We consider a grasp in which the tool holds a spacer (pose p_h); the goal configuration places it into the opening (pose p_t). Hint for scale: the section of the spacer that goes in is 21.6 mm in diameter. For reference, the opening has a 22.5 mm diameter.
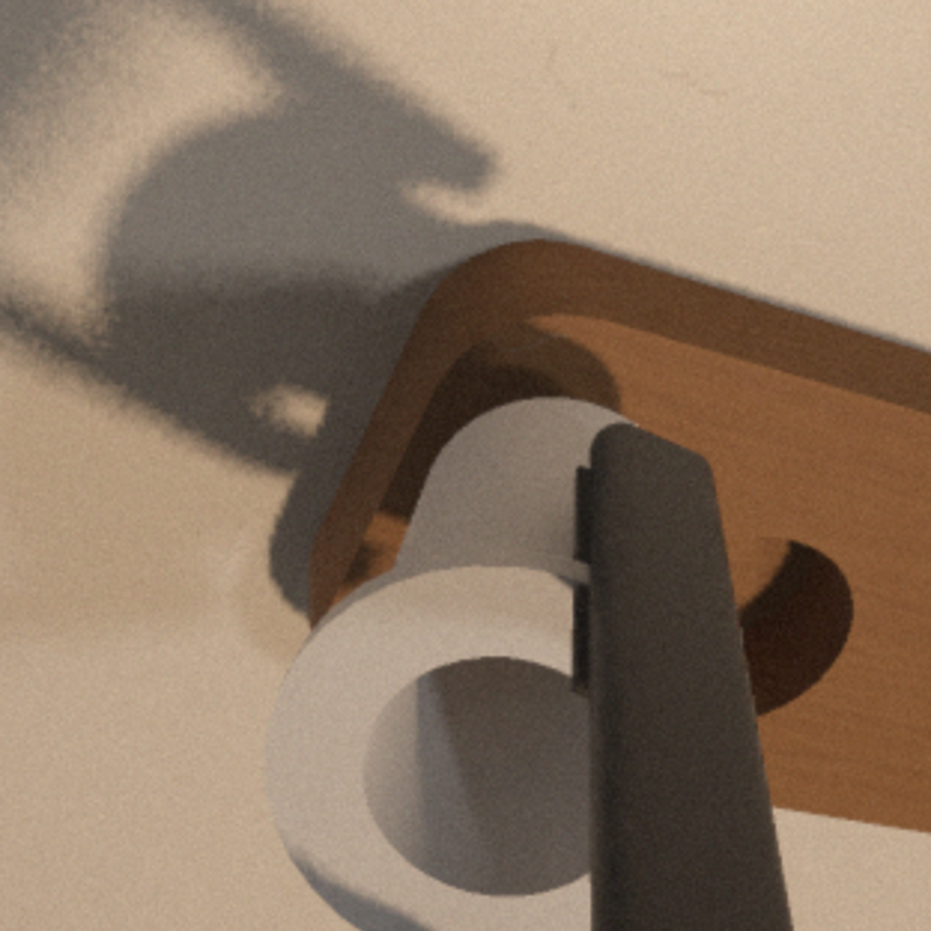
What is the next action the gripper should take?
Swing the spacer's tail end 12 degrees right and 14 degrees farther from the camera, pivoting on its leading end. Move the spacer 12 mm right and 27 mm farther from the camera. Then slide it straight in.
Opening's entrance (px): [740, 633]
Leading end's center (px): [555, 521]
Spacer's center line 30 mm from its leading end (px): [501, 775]
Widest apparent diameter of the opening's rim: 239 px
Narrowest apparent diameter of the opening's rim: 174 px
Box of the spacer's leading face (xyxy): [421, 398, 689, 640]
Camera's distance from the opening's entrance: 15.5 cm
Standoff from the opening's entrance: 9 mm
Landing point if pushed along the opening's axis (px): [538, 452]
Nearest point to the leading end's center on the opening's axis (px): [766, 705]
